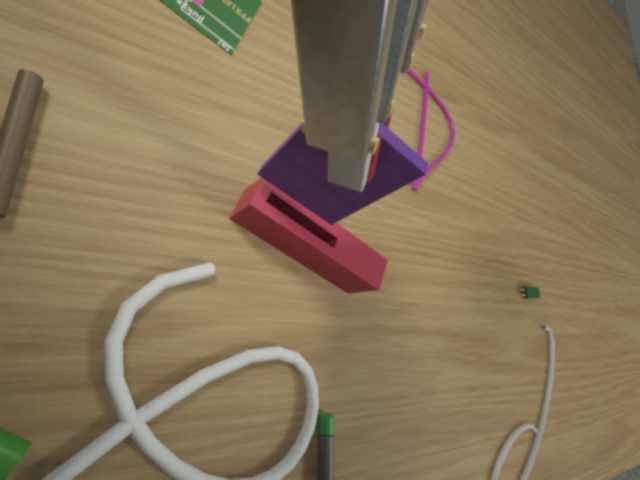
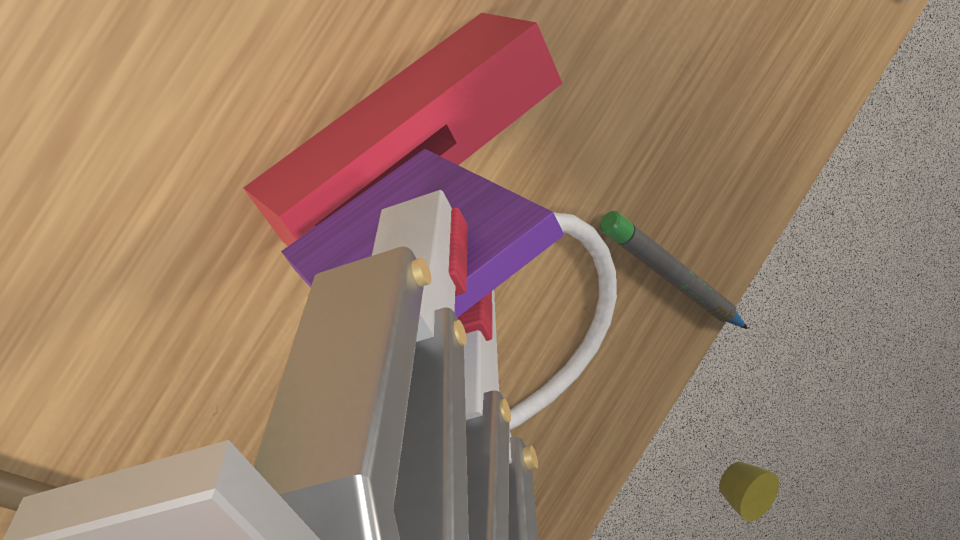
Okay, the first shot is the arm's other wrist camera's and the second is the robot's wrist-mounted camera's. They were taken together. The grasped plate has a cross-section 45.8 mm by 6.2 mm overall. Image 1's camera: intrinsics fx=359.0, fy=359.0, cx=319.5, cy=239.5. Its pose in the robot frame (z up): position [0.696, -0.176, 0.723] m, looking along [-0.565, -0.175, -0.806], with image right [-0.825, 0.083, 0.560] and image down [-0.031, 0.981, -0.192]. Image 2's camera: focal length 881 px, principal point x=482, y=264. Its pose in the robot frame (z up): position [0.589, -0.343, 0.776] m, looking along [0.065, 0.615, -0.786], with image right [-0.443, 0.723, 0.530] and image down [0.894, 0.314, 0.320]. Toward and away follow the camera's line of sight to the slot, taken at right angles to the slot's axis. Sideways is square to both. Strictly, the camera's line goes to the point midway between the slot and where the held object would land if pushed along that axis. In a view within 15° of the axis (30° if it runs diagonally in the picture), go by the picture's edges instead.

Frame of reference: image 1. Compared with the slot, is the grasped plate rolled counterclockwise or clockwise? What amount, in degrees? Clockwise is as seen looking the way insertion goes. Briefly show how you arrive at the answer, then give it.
Across its leading end, its midline runs from x=259, y=169 to x=332, y=220
Matched to the slot, that would run from x=258, y=170 to x=332, y=220
So it's rolled about 1° clockwise
=> clockwise, 1°
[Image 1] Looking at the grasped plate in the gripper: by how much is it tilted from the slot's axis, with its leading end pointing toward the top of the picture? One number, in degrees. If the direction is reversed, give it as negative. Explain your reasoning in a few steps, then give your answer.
Leading end at x=297, y=196
50 mm back along its center line: x=360, y=149
If it were straight, that would be at x=363, y=159
The difference has a component of 10.0 px toward the top of the picture
At about 2.6 px/mm, that's 10.0 / 2.6 = 3.8 mm
Its back end leans asin(3.8 / 50) = 4° that way, so its leading end points toward the bottom of the picture
=> -4
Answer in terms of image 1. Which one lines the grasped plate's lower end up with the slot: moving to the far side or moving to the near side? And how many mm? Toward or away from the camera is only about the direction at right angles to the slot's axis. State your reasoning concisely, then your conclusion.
Image 1: leading end at x=297, y=196, slot at x=303, y=221
Image 2: leading end at x=360, y=208, slot at x=387, y=182
Let g be the gap along the axis, d the offset away from image 1's camera, and s the offset downward in image 1
s ≈ -12.7 mm
In image 1 it looks 2.3 mm out along the axis: 0.57 g + 0.82 d + 0.05 s = 2.3
In image 2 it looks -3.2 mm out along the axis: 0.5 g - 0.44 d + 0.74 s = -3.2
Solving: g = 9.6 mm, d = -3.1 mm
=> far side, 3.1 mm
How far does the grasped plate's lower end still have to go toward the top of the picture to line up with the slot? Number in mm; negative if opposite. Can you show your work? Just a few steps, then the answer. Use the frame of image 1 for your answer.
Leading end at x=297, y=196, slot at x=303, y=221
Gap along the axis ≈ 9.7 mm
Pushed straight in, it lands at x=288, y=201
Its miss has a component of 24.2 px toward the top of the picture
Scale that way ≈ 1.91 px/mm
Offset = 24.2 / 1.91 = 12.7 mm
=> -12.7
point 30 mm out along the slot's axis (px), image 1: x=337, y=205
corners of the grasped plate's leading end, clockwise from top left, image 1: x=261, y=165, x=334, y=216, x=331, y=225, x=256, y=174
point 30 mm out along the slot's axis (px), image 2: x=442, y=212
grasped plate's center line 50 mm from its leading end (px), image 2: x=442, y=268
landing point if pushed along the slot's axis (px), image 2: x=344, y=198
